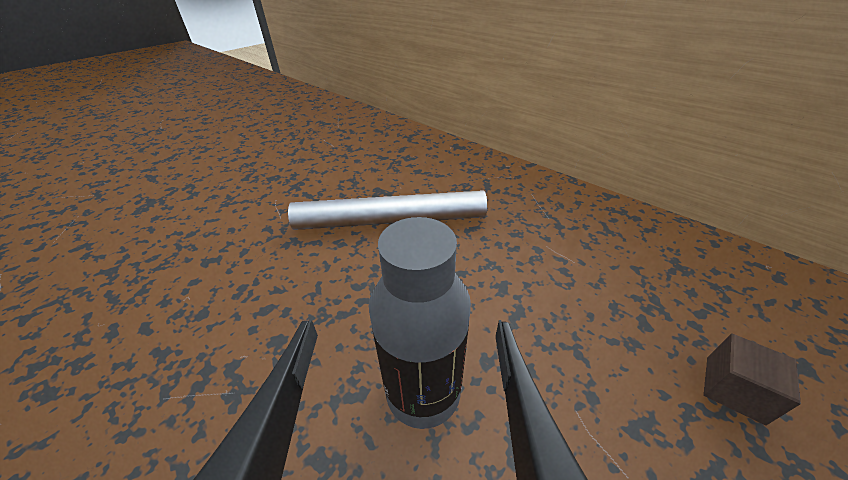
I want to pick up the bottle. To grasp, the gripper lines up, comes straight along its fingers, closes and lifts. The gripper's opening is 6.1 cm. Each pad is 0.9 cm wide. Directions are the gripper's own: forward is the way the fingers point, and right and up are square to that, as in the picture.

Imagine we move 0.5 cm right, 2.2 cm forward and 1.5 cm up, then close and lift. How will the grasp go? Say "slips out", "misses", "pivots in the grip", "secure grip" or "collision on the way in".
secure grip

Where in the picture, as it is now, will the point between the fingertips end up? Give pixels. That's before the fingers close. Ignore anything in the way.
(419, 250)
